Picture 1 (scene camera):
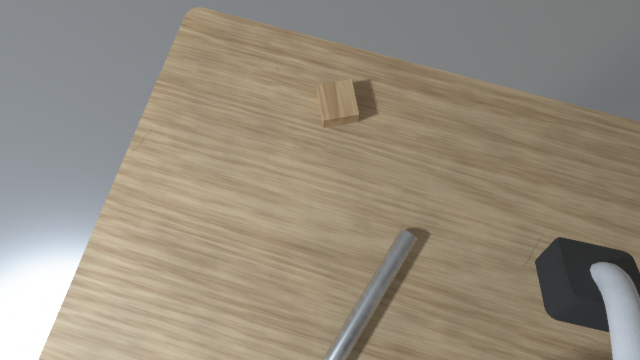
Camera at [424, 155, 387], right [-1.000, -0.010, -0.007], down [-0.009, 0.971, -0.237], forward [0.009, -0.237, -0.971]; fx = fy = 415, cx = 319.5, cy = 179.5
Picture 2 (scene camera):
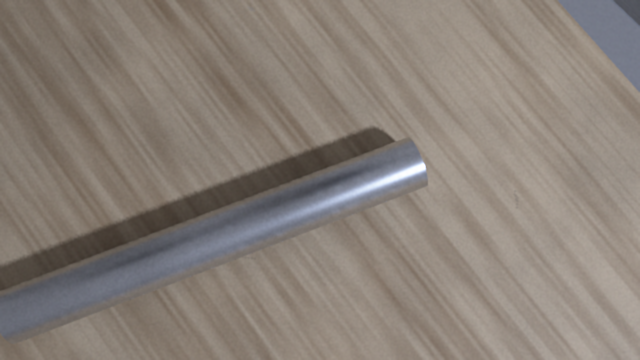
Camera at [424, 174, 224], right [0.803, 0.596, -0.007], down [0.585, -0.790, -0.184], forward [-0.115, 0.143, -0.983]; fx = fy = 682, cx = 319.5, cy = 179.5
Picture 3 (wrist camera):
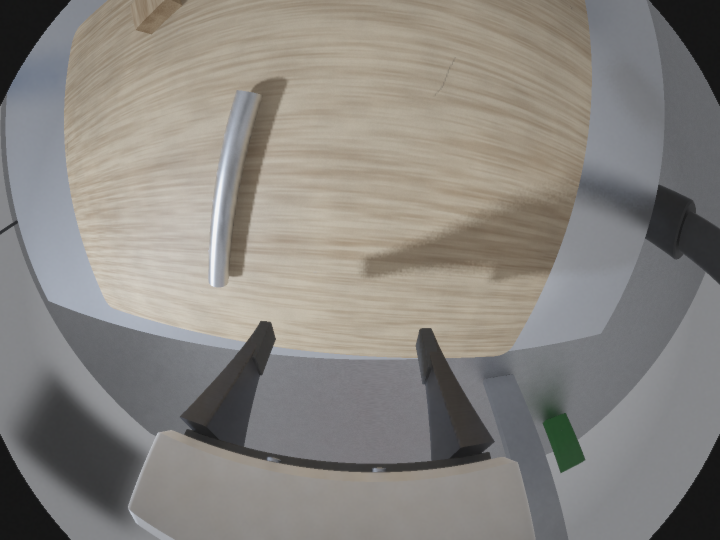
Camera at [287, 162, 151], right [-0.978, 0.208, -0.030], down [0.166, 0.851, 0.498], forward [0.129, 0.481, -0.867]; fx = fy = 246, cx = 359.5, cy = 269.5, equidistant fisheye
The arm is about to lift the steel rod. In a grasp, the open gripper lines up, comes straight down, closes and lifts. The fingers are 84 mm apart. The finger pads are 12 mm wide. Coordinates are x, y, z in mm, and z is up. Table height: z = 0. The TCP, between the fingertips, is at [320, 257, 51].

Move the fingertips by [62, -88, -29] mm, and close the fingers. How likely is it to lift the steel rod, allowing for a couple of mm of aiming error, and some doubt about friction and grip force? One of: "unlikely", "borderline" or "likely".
unlikely
